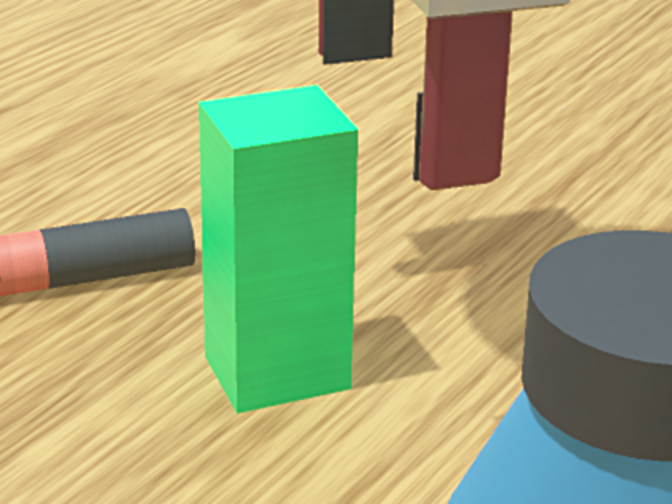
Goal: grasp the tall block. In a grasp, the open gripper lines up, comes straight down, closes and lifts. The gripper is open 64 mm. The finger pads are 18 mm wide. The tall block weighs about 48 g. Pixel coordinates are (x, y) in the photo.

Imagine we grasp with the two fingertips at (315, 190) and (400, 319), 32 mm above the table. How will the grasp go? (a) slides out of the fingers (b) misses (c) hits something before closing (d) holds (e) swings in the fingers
d
